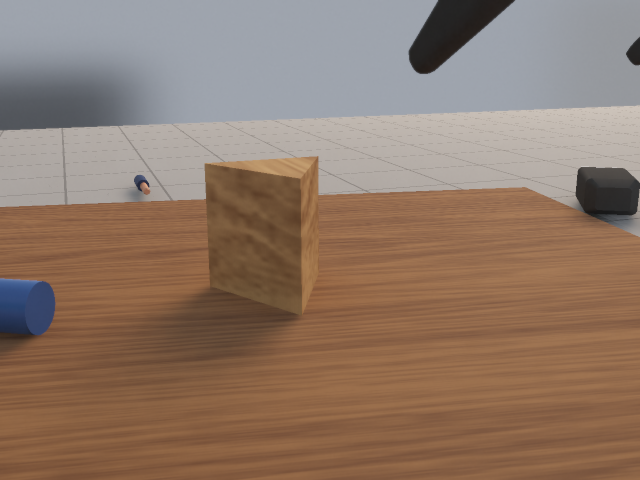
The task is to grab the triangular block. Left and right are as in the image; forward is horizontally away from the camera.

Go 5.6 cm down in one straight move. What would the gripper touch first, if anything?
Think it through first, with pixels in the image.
Path of the gripper's tip: (541, 61) to (525, 276)
Height above the table: 8.0 cm to 2.4 cm
Nothing is in the way.
Answer: Nothing
